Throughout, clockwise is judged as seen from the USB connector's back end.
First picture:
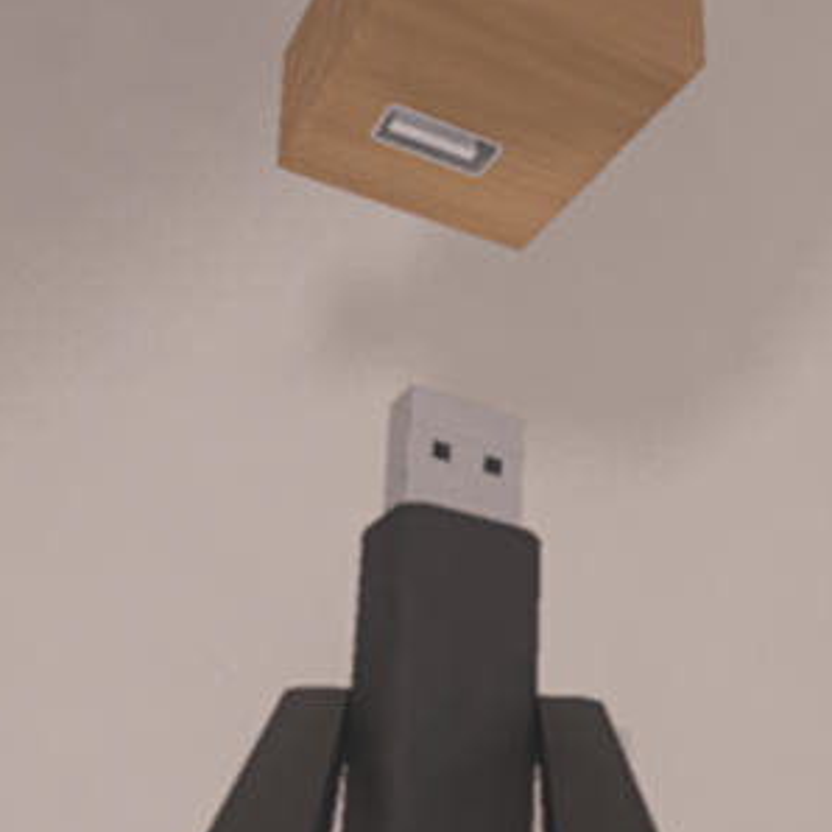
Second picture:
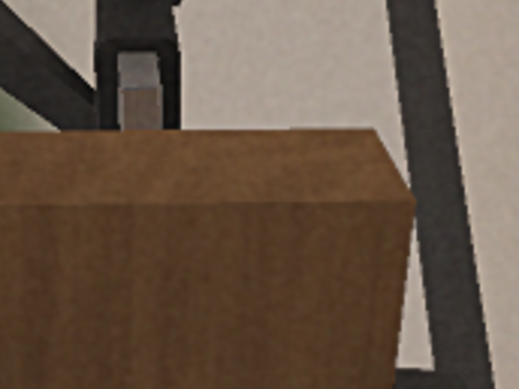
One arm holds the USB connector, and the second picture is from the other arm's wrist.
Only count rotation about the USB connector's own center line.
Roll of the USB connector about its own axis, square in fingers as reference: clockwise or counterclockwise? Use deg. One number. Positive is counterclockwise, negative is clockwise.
-29
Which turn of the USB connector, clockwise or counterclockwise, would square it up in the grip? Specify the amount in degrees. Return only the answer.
Counterclockwise, 29°
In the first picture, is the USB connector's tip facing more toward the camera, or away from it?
Away
